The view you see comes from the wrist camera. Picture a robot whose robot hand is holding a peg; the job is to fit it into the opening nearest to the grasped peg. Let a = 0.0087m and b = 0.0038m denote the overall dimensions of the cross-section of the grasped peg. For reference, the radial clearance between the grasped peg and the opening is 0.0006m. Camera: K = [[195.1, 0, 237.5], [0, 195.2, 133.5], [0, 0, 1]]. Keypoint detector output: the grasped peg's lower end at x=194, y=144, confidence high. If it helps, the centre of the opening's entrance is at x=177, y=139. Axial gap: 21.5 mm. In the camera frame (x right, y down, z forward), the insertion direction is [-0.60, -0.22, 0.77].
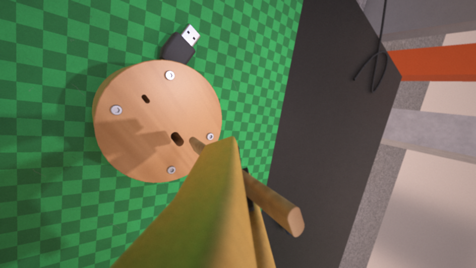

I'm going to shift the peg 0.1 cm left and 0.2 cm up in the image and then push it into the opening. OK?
Not yet. That move goes the wrong way. Tilt the peg's tail end 5° right, pivoting on its tip. Twist it 8° counterclockwise, as seen from its tail end. Move the peg 0.1 cm left and 0.2 cm down in the image. Then slide it straight in.

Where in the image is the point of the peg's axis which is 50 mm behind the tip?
x=253, y=189

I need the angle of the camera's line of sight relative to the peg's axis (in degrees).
25°

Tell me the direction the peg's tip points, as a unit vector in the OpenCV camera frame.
[-0.52, -0.22, 0.82]

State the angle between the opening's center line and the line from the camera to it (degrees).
25°

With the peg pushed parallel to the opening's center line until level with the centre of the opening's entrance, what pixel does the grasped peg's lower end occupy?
x=179, y=134

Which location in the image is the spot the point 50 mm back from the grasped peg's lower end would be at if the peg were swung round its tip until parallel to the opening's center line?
x=265, y=187
